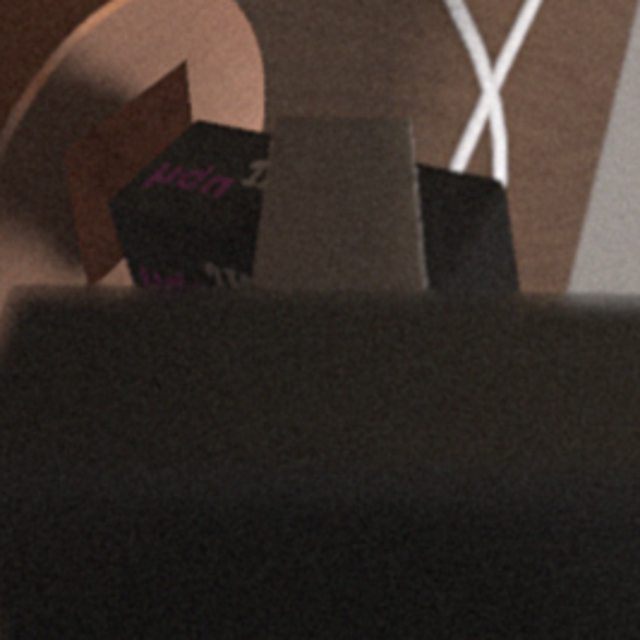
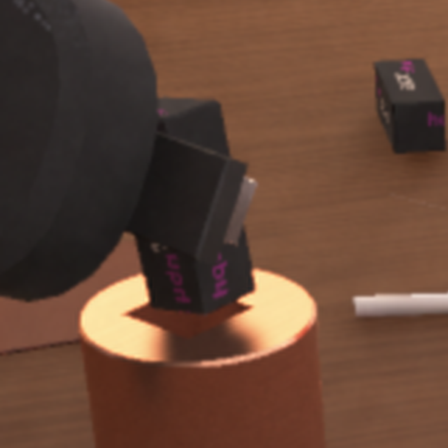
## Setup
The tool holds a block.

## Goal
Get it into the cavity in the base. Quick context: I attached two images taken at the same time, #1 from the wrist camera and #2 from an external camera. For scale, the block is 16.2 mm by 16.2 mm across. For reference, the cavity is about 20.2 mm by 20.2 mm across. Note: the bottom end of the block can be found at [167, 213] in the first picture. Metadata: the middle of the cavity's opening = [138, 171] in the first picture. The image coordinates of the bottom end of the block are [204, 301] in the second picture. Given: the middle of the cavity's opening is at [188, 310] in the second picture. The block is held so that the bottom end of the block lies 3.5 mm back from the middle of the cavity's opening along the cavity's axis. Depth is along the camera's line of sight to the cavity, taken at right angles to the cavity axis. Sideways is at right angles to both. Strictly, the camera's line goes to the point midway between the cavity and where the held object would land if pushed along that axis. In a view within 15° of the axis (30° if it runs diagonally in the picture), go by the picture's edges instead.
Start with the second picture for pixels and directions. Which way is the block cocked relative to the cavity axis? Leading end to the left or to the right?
right
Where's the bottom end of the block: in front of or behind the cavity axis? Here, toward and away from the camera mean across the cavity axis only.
in front
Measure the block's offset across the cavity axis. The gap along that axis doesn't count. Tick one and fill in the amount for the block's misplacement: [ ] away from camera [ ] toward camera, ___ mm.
Toward camera, 3 mm
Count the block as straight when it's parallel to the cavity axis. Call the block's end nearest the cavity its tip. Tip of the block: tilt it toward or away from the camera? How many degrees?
Away, 8°
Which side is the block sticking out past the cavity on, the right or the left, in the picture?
right
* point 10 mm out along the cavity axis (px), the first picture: [204, 200]
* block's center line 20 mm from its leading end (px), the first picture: [304, 250]
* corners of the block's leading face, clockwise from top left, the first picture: [107, 202], [191, 125], [218, 222], [141, 305]
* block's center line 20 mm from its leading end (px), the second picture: [185, 209]
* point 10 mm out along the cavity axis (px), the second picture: [183, 267]
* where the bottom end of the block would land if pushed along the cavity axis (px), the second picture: [205, 316]
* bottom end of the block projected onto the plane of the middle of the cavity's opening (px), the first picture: [144, 202]
